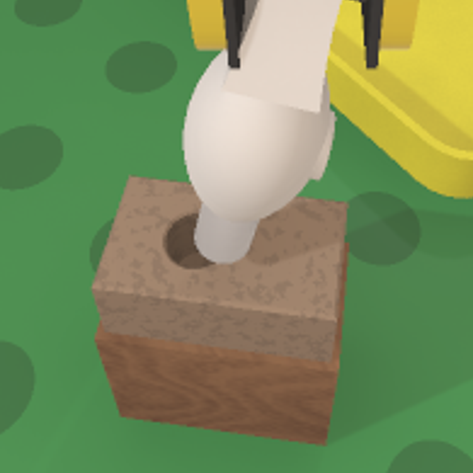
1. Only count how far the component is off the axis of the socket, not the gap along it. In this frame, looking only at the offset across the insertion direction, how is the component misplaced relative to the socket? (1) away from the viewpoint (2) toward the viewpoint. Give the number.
2
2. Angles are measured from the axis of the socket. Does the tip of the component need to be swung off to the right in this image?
Yes.
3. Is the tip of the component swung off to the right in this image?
No.
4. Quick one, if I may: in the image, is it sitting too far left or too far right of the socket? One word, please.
right
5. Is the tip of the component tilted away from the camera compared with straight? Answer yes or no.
yes
